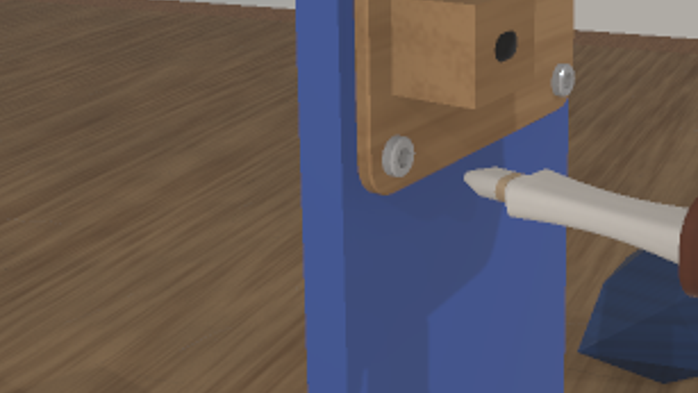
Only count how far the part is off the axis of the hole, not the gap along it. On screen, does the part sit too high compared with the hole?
No
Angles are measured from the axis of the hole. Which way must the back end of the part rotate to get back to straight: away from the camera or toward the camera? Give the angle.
Away from the camera, 8°
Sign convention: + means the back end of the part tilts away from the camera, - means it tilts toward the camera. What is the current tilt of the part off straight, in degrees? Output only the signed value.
-8
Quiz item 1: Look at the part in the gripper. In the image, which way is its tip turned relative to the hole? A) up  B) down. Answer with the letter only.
A
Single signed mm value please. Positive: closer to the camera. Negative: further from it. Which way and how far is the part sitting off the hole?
7.4
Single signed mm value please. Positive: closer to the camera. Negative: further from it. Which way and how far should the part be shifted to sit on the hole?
-7.4
